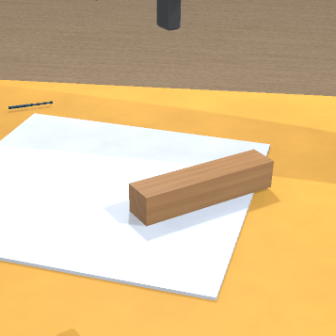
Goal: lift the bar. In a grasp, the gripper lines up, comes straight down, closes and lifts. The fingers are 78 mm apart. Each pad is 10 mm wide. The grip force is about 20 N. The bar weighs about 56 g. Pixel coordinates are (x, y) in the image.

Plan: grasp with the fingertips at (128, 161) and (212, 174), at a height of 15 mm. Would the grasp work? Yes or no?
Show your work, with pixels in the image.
Way in: a finger hits the bar at (226, 166).
Answer: No
